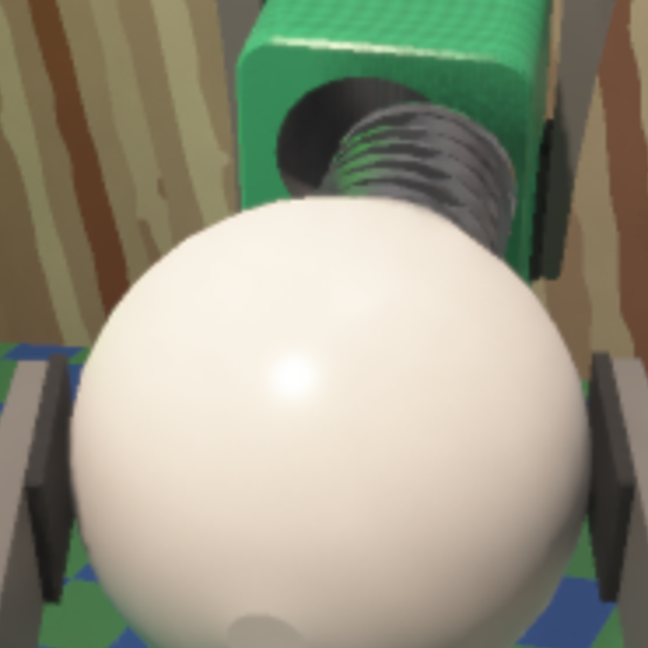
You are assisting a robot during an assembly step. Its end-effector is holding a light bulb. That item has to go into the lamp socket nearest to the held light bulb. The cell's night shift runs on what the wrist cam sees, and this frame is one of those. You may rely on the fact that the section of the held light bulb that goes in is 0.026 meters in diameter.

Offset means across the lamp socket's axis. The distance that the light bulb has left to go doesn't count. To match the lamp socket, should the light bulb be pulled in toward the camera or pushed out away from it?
Pushed out

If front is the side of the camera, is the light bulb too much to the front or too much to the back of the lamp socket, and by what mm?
Too much to the front, 2 mm.

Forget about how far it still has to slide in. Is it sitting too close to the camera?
Yes

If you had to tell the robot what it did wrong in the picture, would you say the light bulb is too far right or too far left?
I'd say it's too far right.

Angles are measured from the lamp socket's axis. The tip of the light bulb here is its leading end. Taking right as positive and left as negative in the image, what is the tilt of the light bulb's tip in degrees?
2.1°

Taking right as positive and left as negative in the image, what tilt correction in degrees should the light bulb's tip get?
-2.1°
